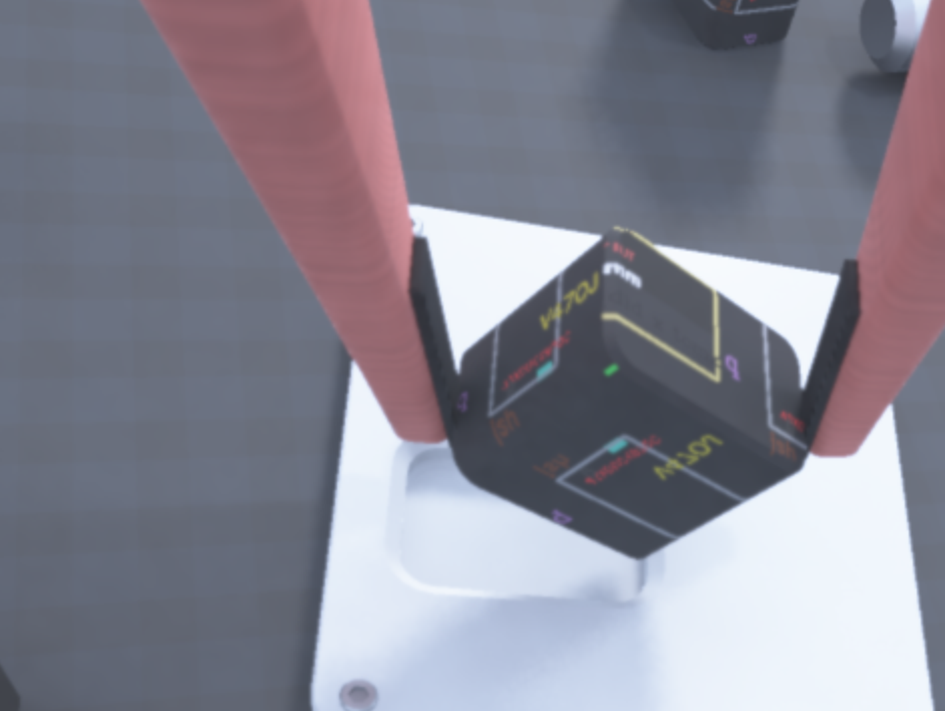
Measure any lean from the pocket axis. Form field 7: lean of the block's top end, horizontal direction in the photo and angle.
Right, 30°
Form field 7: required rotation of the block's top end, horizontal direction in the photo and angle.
Left, 30°
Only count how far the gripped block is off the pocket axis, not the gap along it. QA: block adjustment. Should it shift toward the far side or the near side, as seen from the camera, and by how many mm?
Near side, 2.0 mm
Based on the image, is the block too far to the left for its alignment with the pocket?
No
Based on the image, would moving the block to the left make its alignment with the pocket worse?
No
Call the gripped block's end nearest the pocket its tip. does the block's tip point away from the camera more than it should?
no
